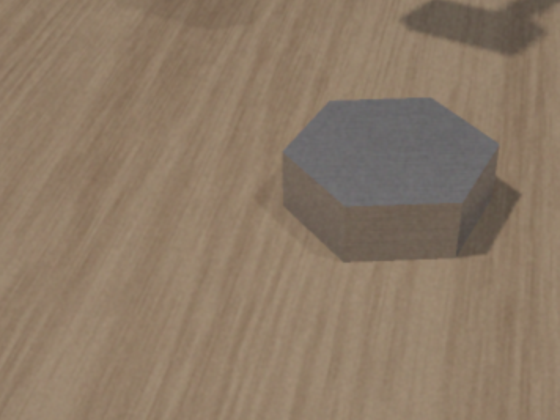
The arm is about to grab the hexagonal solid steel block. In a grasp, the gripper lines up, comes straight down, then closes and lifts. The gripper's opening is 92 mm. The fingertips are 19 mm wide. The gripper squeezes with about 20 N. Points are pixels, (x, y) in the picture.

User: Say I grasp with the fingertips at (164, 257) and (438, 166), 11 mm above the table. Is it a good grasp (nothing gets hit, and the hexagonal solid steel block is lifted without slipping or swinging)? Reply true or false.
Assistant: false
